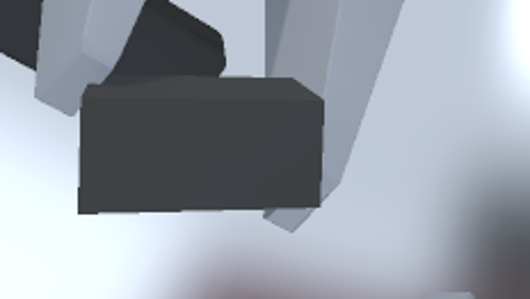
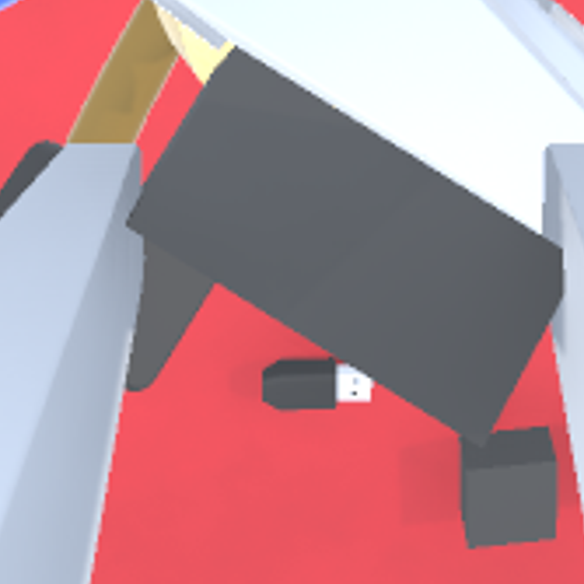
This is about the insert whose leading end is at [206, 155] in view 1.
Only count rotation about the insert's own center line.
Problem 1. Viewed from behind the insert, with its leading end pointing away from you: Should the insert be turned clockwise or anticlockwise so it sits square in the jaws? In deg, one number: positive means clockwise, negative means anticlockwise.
-31.1
